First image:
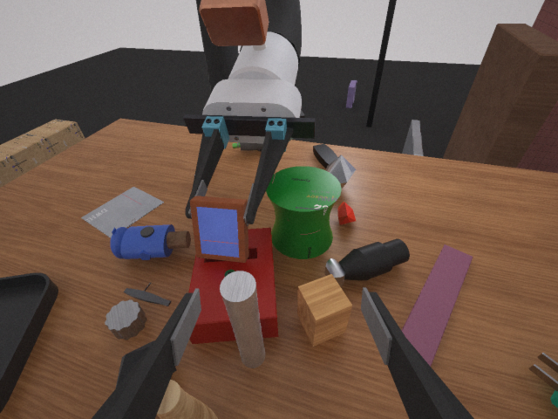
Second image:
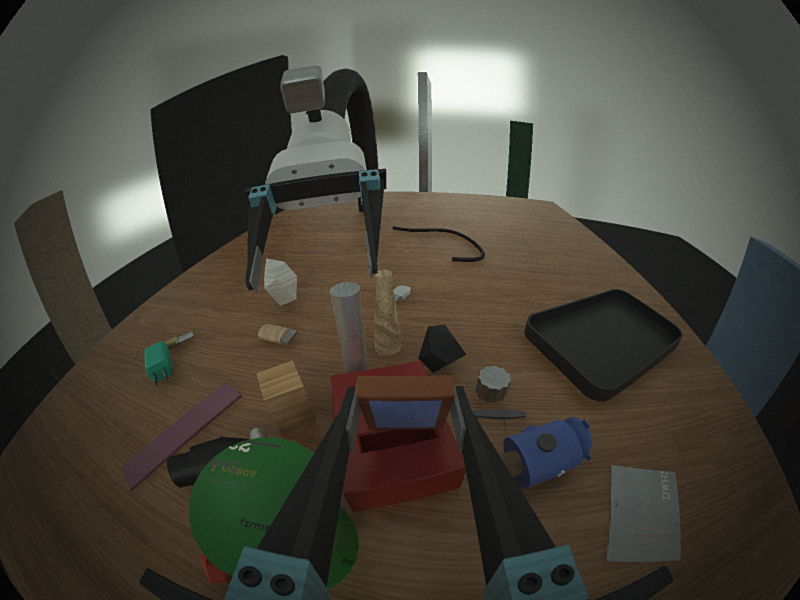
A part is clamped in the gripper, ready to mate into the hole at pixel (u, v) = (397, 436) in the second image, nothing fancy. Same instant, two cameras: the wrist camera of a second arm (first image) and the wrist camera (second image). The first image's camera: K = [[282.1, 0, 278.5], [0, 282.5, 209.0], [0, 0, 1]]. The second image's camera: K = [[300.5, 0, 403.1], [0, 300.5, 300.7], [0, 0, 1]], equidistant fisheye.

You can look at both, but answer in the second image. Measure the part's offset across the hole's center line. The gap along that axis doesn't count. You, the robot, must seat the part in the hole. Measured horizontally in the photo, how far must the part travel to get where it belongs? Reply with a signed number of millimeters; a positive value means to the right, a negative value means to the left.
-5.0 mm
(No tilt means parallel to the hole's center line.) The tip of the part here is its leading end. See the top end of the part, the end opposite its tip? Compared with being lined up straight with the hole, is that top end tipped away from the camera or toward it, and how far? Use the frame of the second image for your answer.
Toward the camera, 18 degrees.
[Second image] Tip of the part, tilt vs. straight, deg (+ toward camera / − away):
-18°
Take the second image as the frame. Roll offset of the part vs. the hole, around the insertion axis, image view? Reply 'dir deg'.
cw 14
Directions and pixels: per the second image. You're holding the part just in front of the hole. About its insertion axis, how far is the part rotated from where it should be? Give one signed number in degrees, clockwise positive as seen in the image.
+14°
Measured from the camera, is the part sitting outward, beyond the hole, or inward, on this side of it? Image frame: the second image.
Outward
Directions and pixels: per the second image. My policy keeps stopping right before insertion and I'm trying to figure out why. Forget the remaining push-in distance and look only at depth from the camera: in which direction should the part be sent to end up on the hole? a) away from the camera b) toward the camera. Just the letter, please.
b
